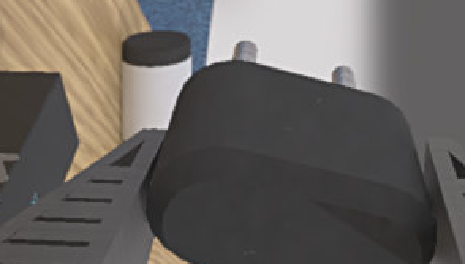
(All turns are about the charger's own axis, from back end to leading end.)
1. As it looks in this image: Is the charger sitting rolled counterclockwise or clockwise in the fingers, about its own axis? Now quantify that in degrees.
17° clockwise
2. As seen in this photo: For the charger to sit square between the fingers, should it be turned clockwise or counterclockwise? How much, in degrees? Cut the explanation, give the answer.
17° counterclockwise
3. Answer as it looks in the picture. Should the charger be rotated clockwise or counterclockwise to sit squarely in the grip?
counterclockwise
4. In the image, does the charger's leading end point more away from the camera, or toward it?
away
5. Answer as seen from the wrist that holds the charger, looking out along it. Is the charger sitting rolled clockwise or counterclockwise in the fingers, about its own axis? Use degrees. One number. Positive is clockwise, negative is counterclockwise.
17
